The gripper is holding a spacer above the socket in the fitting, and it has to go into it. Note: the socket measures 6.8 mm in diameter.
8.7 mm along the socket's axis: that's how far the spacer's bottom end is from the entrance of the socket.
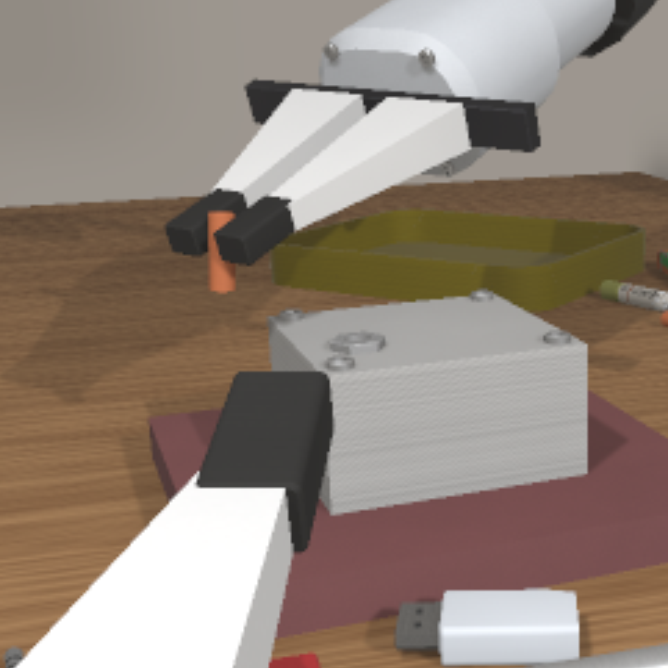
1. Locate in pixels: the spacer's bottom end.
x=222, y=289
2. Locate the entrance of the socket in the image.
x=357, y=338
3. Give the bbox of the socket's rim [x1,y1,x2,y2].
[343, 334, 371, 341]
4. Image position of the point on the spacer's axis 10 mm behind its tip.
x=221, y=250
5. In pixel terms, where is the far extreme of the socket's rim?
x=356, y=334
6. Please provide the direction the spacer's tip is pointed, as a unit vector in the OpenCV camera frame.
[-0.05, 0.96, 0.27]
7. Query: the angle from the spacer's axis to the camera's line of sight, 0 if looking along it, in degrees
78
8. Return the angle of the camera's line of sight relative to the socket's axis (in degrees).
76
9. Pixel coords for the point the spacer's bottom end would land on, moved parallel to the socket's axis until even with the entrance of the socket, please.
x=225, y=322
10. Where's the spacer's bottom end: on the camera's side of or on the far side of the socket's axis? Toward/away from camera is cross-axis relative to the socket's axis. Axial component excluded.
far side
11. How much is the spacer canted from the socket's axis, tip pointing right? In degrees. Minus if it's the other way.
-4
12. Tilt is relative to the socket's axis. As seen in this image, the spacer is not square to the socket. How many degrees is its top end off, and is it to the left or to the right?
4 degrees, to the right
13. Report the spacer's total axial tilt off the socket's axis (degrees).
4
